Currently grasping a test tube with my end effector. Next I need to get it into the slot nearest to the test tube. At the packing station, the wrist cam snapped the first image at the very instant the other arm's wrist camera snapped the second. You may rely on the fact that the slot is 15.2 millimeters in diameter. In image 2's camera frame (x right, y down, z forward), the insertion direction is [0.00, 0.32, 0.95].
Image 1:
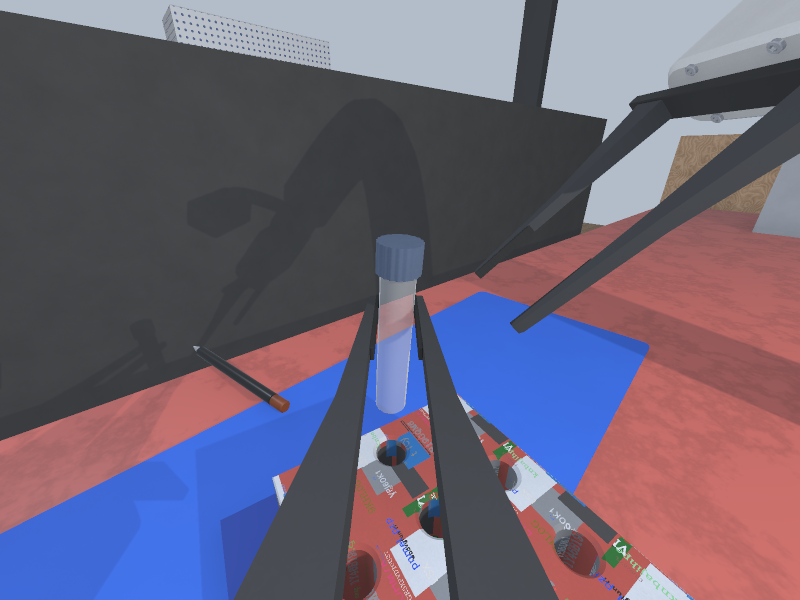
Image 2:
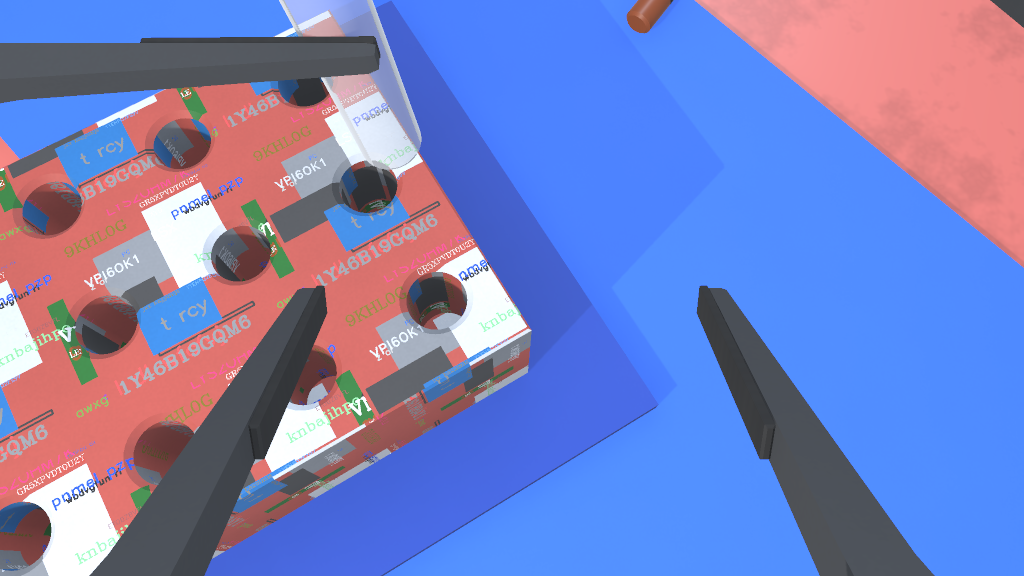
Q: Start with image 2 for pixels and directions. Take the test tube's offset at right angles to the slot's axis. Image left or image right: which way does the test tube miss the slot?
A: Image right
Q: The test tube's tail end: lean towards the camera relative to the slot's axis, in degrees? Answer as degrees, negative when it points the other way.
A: 2
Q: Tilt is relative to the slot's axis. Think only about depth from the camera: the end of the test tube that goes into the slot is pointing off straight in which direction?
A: Away from the camera
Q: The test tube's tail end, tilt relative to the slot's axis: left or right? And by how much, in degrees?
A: Left, 4°
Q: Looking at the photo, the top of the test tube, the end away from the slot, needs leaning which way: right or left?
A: right
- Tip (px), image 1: (390,403)
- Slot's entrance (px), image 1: (391,450)
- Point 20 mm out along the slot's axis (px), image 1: (391,419)
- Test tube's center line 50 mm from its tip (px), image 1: (395,316)
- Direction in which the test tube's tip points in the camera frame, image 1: [-0.05, 0.89, 0.46]
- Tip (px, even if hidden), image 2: (391,142)
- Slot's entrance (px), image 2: (367,183)
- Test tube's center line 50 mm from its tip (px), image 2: (336,21)
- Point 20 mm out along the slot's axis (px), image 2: (353,146)
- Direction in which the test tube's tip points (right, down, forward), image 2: [0.06, 0.27, 0.96]
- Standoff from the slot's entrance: 0.0213 m
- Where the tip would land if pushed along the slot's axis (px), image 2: (402,182)
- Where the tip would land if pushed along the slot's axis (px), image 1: (390,435)
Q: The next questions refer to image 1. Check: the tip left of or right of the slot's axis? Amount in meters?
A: Left, 0.0003 m
